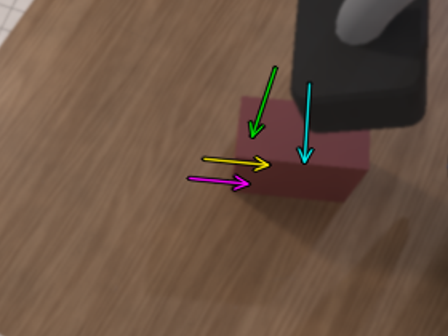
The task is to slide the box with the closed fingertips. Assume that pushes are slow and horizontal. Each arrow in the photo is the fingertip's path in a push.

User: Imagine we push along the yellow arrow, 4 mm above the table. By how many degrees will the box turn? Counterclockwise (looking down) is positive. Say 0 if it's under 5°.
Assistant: 0
